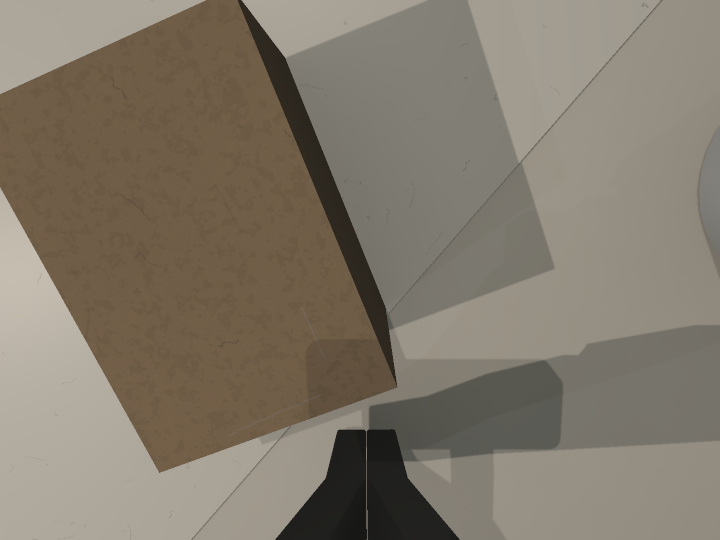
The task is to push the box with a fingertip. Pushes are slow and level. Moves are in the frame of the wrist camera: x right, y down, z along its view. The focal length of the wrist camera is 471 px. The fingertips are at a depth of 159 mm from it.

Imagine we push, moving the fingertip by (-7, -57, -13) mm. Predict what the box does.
It slides, and turns counterclockwise by about 10° (seen from above).

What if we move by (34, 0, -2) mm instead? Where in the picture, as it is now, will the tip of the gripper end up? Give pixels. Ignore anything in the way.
(469, 461)

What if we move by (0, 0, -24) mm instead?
(367, 492)
